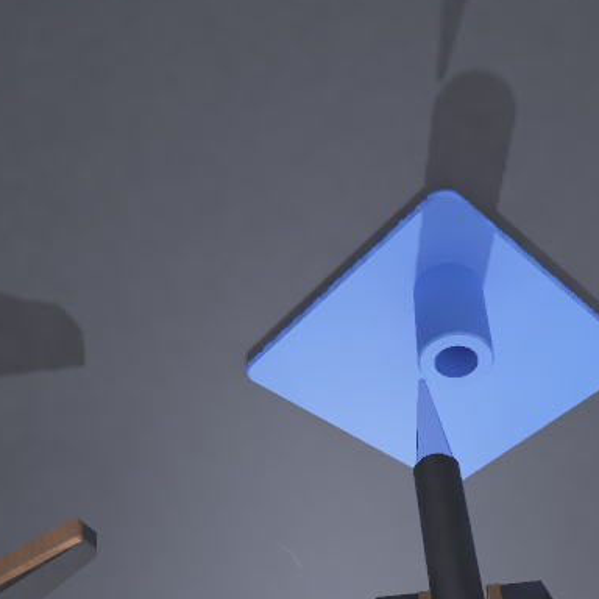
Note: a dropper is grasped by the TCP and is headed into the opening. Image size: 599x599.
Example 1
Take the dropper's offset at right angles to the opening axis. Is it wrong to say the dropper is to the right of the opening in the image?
Yes

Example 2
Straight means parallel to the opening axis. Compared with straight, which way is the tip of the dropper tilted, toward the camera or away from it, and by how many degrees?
Toward the camera, 5°

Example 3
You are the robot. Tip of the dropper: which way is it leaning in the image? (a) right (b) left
b

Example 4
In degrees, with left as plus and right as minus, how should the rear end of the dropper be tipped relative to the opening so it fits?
+4°
